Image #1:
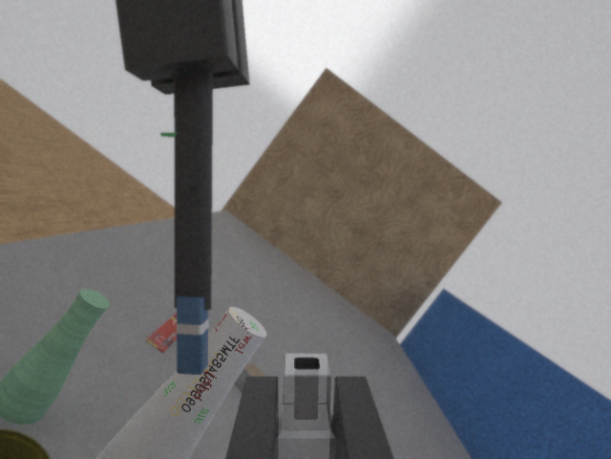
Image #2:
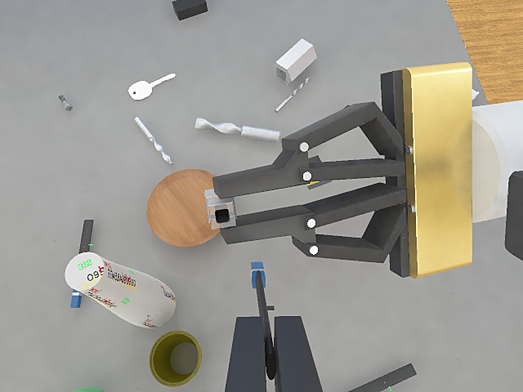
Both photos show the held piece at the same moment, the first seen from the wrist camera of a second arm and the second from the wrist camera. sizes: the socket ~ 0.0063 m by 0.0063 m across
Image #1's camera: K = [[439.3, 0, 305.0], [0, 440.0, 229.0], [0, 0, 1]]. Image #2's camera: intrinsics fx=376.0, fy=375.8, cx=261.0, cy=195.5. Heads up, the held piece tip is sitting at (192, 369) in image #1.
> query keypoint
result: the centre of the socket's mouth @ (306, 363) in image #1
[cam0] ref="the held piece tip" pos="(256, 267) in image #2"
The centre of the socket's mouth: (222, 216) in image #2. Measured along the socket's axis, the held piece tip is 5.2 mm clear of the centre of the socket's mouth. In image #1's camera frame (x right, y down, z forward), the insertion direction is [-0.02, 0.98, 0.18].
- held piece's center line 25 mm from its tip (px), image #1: (192, 263)
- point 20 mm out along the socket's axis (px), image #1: (308, 291)
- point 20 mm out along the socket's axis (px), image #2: (224, 227)
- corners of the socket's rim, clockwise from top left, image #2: (215, 210), (227, 208), (229, 221), (216, 223)
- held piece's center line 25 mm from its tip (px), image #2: (259, 289)
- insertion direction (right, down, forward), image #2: [-0.15, -0.19, 0.97]
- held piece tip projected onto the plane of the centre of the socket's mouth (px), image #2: (255, 263)
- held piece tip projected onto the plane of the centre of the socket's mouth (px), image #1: (193, 389)

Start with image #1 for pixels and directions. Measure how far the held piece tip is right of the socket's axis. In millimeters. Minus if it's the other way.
-28.3

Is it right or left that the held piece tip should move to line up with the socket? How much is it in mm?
28.3 mm right

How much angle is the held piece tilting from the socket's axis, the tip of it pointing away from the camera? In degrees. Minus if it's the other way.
-4

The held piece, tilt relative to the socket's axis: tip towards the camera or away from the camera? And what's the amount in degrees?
4° towards

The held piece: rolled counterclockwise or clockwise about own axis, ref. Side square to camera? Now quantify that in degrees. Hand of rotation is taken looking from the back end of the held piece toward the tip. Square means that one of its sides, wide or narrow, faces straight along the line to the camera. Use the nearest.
19° clockwise

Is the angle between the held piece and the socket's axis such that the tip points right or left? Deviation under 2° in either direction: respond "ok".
ok

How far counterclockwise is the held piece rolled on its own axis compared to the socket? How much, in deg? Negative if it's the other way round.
-6

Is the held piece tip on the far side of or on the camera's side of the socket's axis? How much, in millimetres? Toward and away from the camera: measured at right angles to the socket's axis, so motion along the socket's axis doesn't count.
10.6 mm to the camera's side
